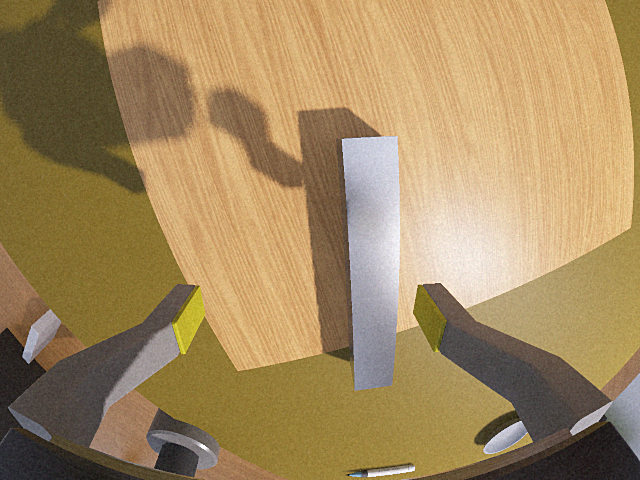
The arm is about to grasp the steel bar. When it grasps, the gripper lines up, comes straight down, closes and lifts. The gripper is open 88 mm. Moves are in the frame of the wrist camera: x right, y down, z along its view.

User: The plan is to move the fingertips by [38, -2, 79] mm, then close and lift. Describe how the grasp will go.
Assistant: It's held firmly, and lifts cleanly.

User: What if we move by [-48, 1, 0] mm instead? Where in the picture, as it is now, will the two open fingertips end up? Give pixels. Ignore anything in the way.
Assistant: [115, 294] and [299, 303]

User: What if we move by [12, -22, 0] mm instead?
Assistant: [228, 247] and [441, 246]
